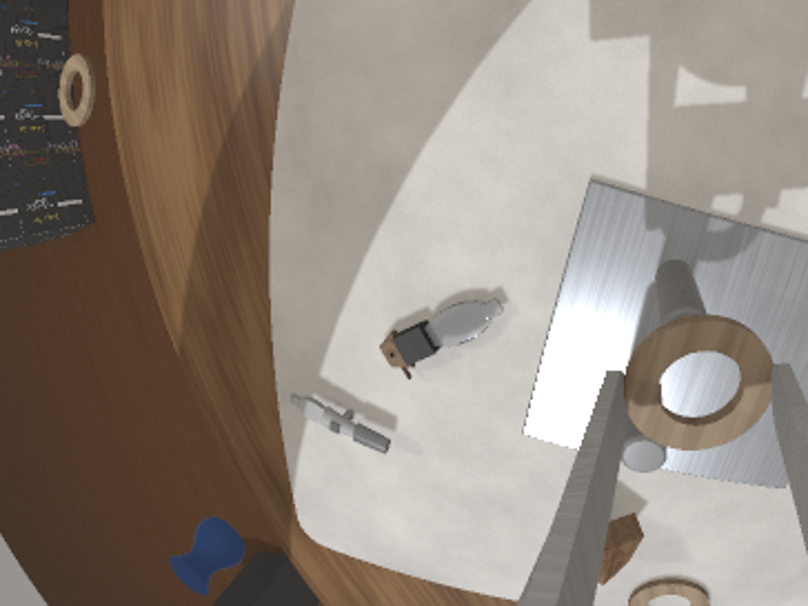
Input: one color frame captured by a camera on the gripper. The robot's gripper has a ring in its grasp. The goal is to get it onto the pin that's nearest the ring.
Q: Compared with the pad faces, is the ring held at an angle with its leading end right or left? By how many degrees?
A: Can't tell exactly from this view: probably between 24° left and 7° right. I'd look again from closer, or from another side.
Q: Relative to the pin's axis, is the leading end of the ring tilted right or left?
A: left
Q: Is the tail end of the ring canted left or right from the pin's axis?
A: right
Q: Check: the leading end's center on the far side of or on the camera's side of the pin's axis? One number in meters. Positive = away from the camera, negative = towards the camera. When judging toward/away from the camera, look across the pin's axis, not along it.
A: +0.0130
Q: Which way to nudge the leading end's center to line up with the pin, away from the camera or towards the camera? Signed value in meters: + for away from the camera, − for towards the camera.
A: -0.0130
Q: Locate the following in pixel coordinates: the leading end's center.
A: (698, 381)
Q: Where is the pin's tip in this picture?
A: (686, 332)
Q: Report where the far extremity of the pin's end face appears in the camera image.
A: (691, 351)
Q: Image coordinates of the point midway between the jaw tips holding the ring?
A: (698, 388)
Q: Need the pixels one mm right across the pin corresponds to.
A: 3.6
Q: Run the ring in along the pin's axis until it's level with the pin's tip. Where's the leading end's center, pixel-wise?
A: (696, 372)
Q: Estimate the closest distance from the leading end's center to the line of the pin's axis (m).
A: 0.0130 m
